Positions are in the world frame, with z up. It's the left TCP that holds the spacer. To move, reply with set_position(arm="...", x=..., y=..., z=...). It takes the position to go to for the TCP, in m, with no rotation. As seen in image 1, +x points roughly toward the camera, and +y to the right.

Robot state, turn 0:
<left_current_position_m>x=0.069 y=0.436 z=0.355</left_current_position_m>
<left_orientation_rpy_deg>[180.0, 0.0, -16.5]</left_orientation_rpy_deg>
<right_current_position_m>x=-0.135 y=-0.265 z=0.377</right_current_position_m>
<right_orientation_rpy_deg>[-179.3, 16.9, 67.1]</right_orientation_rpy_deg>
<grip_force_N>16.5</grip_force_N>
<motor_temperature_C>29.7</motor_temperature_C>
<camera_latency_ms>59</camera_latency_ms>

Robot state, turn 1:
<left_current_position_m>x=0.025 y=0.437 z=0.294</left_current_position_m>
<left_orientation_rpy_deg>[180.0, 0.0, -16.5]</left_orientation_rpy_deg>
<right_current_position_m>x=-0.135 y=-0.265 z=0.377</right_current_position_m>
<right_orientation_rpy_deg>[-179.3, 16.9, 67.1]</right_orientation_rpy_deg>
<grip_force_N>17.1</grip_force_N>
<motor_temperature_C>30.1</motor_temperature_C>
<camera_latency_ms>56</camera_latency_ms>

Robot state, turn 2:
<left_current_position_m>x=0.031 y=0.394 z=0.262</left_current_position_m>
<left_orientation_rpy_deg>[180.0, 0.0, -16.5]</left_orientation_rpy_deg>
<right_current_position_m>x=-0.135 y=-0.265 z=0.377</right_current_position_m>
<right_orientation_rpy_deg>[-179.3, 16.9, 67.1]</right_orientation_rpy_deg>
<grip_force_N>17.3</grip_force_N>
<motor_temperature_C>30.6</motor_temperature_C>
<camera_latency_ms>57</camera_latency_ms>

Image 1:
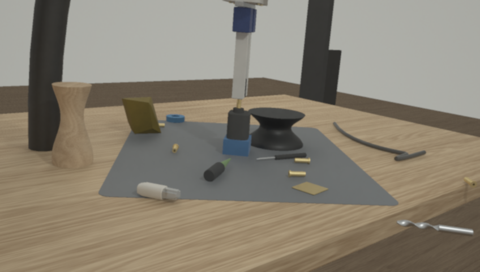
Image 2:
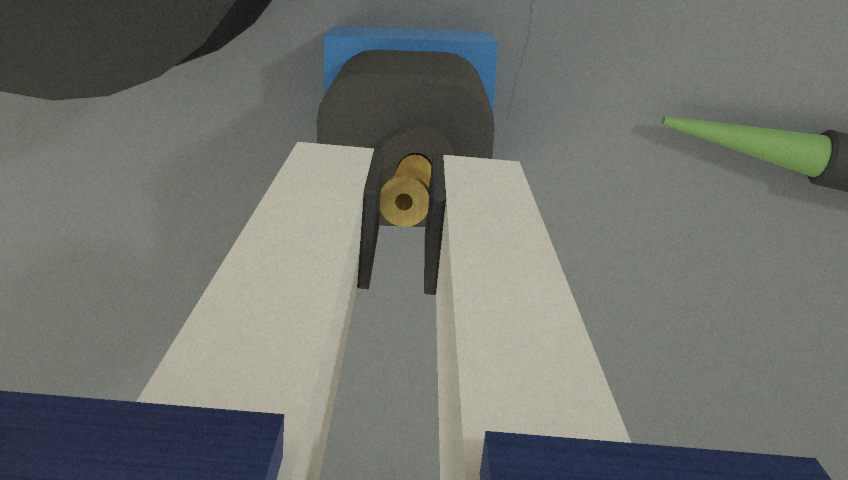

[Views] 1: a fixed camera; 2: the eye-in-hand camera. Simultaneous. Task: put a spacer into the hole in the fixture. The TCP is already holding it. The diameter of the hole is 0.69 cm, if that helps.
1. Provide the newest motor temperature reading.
30.6 C

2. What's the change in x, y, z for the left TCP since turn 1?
x=0.006 y=-0.043 z=-0.032

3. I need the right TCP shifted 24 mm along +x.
set_position(arm="right", x=-0.111, y=-0.265, z=0.377)
